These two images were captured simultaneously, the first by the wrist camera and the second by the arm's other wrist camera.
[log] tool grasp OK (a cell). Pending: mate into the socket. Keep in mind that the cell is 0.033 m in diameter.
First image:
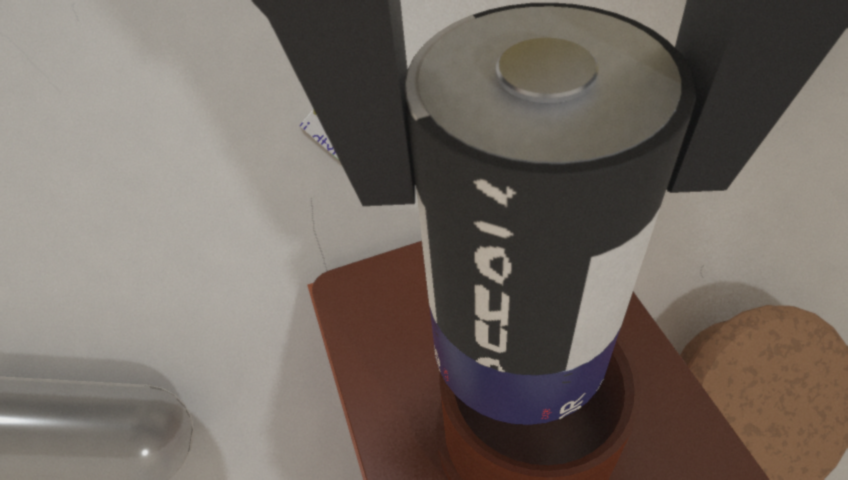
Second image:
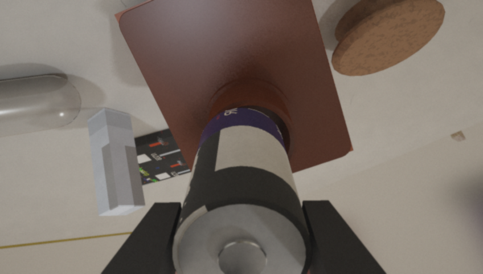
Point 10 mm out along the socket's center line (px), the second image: (251, 155)
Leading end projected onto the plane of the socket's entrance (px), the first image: (517, 364)
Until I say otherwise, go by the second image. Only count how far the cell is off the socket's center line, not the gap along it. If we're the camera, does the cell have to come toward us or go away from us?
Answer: away from us
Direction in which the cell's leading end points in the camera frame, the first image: [0.07, 0.64, 0.77]
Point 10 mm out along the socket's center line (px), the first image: (541, 352)
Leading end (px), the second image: (241, 147)
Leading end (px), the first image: (519, 342)
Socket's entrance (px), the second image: (250, 144)
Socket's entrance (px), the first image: (538, 377)
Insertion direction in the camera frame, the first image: [0.07, 0.64, 0.77]
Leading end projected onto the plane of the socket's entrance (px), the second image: (241, 138)
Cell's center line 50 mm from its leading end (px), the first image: (539, 146)
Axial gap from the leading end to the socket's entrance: 9 mm
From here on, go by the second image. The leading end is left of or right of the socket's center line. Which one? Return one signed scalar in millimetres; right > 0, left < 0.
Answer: -4
